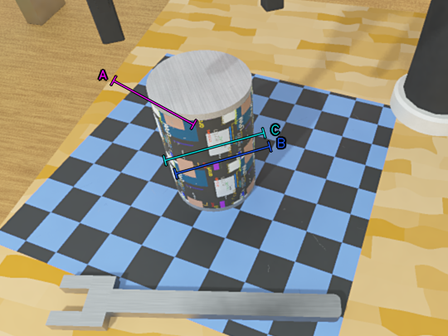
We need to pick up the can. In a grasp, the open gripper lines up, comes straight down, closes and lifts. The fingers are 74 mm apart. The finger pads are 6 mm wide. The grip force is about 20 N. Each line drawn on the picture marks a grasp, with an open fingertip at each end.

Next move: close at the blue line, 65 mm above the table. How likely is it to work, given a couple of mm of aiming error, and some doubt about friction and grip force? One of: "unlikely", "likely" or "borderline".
unlikely
